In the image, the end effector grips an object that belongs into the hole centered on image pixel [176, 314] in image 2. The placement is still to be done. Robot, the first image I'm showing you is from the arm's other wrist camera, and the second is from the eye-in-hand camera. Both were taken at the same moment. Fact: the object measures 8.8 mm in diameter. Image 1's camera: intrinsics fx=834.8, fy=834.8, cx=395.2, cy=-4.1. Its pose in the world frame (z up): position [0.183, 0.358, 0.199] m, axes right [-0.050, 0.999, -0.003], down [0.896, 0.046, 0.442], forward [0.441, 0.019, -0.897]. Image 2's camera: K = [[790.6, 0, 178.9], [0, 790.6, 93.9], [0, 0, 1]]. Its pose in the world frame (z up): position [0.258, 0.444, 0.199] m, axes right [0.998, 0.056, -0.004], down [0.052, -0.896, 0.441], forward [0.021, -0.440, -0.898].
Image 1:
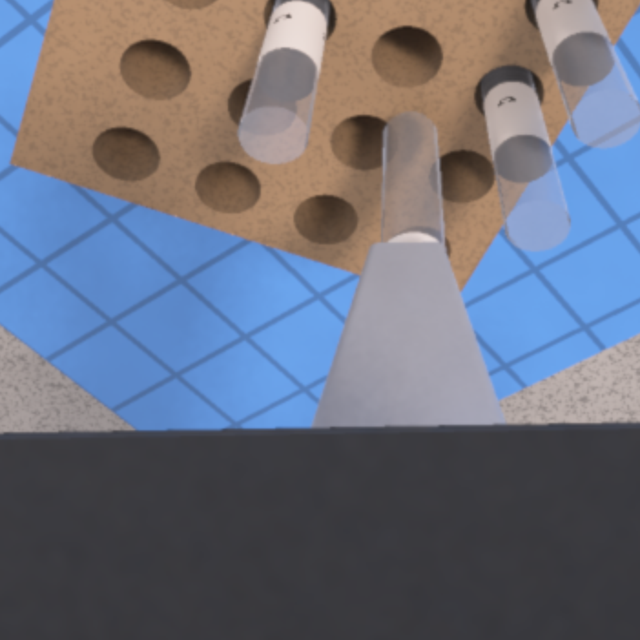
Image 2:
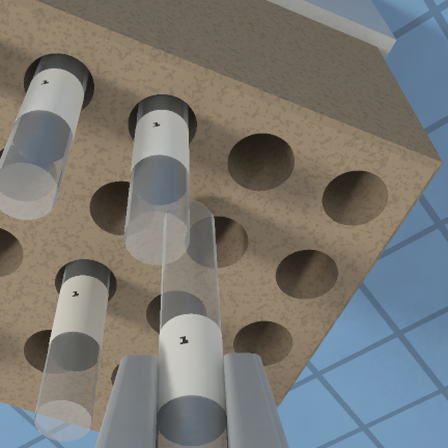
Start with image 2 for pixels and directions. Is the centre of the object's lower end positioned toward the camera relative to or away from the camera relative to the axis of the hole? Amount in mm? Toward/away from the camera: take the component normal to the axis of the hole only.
Toward, 24.9 mm
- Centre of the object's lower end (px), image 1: (410, 131)
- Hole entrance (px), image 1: (262, 107)
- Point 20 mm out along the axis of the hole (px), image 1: (242, 183)
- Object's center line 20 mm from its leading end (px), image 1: (412, 213)
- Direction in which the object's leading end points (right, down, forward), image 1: [0.00, -0.44, 0.90]
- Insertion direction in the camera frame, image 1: [0.00, -0.44, 0.90]
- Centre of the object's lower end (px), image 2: (189, 219)
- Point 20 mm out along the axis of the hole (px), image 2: (175, 396)
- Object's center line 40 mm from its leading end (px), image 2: (191, 400)
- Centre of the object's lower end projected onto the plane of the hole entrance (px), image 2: (188, 206)
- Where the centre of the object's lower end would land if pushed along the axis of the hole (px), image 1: (410, 118)
